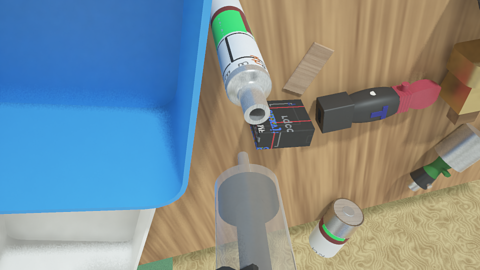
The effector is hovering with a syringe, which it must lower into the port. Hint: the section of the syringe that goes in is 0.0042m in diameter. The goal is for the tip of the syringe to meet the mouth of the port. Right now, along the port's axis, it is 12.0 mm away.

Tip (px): (242,155)
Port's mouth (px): (257,114)
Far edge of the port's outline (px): (258,120)
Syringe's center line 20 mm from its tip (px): (248,203)
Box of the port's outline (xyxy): [249, 108, 265, 120]
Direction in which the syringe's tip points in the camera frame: [-0.07, -0.63, 0.78]
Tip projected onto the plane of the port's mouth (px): (236,130)
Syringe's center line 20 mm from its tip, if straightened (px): (254,206)

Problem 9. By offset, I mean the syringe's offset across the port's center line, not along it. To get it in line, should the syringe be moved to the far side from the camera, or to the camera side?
To the camera side, 4.8 mm.

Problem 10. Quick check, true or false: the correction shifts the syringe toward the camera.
True

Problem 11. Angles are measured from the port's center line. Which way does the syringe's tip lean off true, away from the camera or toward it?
Away

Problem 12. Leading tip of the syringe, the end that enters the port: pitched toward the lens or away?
Away

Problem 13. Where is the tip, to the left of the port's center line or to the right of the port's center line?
Left

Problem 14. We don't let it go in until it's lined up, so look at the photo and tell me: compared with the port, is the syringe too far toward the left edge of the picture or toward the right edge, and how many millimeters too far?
Toward the left edge, 8.3 mm
